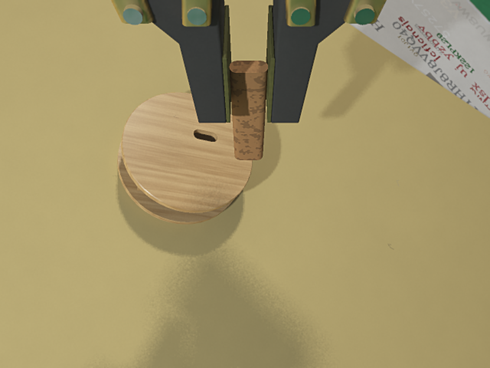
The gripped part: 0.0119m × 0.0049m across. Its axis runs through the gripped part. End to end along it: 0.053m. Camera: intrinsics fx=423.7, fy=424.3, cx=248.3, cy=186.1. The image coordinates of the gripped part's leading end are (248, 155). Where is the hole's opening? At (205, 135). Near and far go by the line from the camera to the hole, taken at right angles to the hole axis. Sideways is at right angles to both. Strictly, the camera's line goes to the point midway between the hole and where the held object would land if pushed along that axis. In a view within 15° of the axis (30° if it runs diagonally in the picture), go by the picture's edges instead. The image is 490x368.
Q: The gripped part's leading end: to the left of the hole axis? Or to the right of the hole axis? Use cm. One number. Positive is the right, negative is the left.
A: 2.15

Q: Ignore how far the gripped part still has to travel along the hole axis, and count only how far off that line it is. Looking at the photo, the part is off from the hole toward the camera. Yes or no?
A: Yes
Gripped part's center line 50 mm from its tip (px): (248, 73)
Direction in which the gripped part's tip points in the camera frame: [0.00, 0.44, 0.90]
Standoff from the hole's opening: 3.78 cm
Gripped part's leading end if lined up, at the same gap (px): (229, 92)
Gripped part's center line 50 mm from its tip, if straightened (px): (306, 82)
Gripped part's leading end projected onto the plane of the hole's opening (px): (220, 190)
